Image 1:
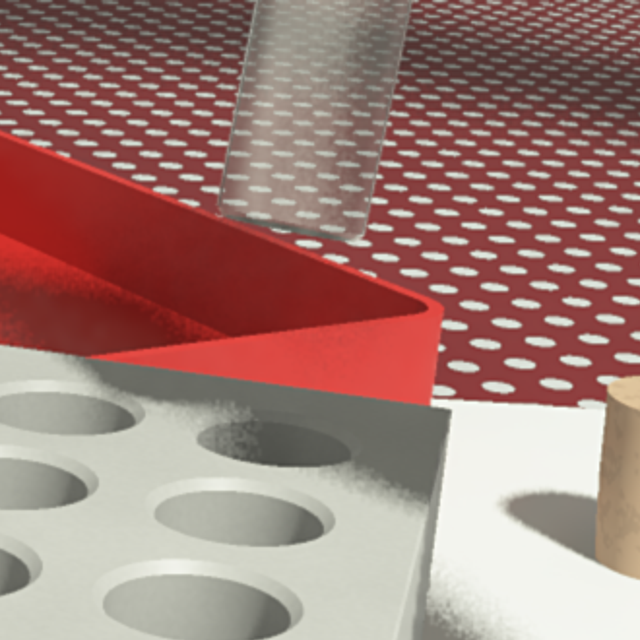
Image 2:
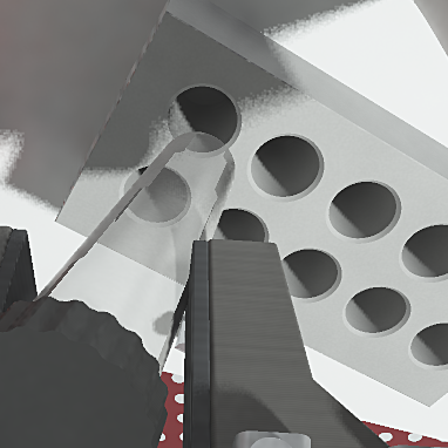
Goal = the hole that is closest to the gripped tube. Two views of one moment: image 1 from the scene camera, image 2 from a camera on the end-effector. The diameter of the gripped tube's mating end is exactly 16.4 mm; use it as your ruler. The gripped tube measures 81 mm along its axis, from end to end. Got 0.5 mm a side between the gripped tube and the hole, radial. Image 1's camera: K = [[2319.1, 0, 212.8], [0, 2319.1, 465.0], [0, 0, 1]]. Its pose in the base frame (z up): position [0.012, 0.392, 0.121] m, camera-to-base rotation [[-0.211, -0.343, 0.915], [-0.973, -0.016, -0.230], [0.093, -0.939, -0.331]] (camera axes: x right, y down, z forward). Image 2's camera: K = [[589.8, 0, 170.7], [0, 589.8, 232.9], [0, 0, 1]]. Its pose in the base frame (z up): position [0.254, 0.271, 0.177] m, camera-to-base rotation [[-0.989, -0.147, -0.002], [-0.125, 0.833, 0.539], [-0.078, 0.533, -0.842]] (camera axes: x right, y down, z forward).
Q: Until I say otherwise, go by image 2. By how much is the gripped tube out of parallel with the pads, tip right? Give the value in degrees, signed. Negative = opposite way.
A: 11.4
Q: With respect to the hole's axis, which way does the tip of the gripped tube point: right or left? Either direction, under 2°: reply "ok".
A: Right
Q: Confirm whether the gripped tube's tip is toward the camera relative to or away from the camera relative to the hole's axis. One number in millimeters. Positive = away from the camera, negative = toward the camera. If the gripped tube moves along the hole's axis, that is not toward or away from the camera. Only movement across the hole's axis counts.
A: 1.0
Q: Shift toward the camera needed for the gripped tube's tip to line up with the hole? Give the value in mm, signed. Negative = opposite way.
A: 1.0
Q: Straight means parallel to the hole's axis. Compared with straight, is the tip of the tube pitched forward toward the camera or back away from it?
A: The tip is pitched back away from the camera.
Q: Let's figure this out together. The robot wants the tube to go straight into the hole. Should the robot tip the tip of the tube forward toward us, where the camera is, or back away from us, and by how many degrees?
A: Forward toward us, 8.5 degrees.
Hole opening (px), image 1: [274, 437]
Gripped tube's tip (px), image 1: [288, 228]
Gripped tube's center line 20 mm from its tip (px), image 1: [325, 45]
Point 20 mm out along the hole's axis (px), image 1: [293, 265]
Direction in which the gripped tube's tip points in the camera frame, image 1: [-0.19, 0.97, 0.15]
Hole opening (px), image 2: [202, 122]
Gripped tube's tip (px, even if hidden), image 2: [197, 168]
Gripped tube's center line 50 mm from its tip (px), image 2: [136, 271]
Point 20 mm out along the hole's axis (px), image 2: [199, 156]
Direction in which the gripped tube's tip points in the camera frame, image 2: [0.21, -0.39, 0.90]
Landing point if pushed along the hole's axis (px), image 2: [201, 125]
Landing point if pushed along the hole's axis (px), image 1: [266, 437]
